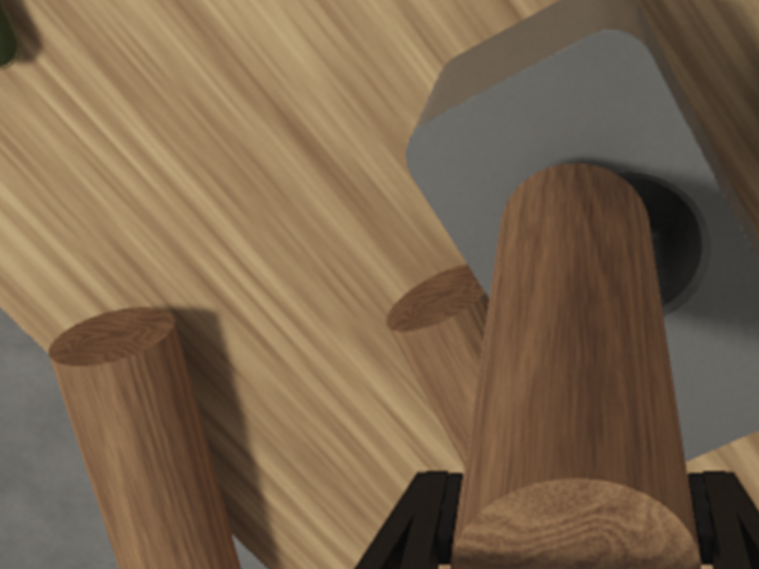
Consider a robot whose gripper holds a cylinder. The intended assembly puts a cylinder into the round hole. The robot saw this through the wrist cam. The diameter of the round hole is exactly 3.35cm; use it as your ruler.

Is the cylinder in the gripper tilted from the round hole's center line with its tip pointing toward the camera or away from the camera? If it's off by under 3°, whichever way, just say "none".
none
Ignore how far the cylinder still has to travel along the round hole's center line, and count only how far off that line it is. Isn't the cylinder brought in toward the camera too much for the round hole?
Yes
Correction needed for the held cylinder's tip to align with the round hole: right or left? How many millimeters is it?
right, 10.8 mm
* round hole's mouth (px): x=626, y=251
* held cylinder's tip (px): x=574, y=232
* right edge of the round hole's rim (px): x=703, y=247
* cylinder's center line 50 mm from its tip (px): x=575, y=362
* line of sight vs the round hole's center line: 25°
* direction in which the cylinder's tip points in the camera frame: [0.00, -0.43, 0.90]
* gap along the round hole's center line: 3.5 mm
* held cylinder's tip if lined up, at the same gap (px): x=626, y=258
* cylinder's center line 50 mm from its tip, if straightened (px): x=574, y=352
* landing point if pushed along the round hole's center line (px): x=574, y=225
